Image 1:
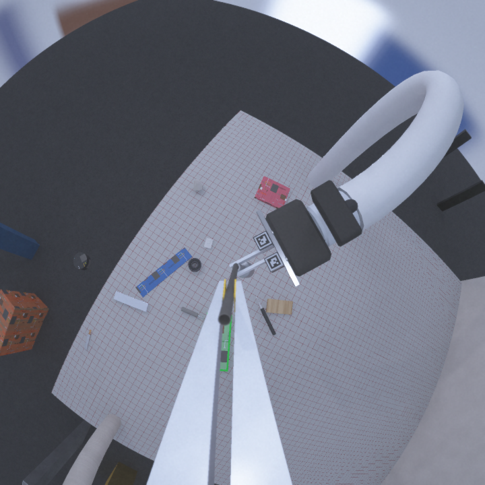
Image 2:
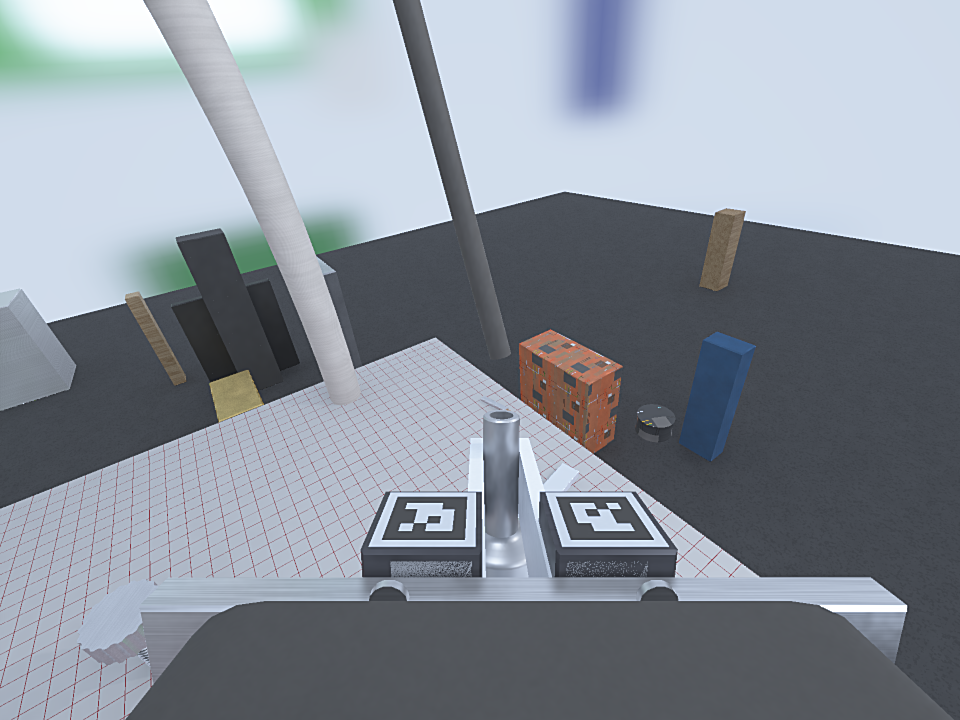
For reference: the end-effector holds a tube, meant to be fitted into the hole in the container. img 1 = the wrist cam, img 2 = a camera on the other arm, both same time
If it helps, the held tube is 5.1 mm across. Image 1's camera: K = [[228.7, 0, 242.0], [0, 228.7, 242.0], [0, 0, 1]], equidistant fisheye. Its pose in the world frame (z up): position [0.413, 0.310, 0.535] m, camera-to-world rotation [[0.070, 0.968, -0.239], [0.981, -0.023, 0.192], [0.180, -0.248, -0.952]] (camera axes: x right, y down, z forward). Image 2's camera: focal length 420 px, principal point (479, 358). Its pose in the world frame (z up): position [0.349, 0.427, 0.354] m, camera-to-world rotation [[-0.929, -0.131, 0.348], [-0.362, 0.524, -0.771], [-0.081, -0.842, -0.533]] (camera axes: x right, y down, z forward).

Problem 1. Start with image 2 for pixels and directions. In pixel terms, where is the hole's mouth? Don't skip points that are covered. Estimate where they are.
(501, 415)
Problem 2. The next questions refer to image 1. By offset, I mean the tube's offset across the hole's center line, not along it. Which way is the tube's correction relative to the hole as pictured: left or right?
Left
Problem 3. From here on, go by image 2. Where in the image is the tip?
(500, 355)
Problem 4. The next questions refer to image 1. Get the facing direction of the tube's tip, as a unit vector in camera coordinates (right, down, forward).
[0.00, -0.03, 1.00]
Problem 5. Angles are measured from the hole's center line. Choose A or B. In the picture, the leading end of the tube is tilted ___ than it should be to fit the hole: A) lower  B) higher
B
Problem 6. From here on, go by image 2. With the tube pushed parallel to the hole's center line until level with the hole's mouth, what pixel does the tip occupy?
(499, 419)
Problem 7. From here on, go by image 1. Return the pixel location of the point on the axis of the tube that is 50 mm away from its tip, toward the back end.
(234, 273)
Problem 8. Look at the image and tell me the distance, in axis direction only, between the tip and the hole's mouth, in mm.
15.7 mm
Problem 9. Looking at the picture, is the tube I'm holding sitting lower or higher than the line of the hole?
higher
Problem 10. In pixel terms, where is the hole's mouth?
(236, 267)
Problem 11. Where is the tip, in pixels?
(235, 265)
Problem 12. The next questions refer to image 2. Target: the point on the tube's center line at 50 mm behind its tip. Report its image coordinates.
(440, 127)
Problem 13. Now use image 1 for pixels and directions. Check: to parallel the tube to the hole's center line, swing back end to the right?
no
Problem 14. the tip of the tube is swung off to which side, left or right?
left
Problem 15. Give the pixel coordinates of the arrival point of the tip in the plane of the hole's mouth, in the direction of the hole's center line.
(238, 266)
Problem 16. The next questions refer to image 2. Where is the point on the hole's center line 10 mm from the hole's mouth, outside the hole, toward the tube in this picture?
(501, 376)
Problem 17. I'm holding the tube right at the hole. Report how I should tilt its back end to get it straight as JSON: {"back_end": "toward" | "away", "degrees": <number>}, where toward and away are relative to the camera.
{"back_end": "away", "degrees": 5}
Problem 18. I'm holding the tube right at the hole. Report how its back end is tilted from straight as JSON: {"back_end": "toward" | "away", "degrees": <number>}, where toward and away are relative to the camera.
{"back_end": "toward", "degrees": 5}
